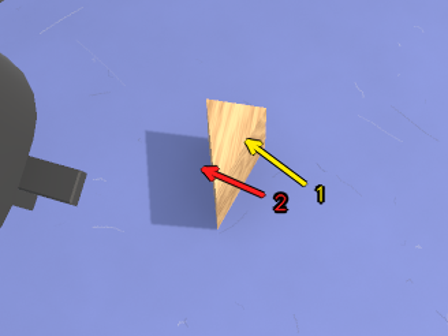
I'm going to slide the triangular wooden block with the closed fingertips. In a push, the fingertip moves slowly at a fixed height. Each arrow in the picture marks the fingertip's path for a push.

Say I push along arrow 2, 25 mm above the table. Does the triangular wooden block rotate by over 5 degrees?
Yes.
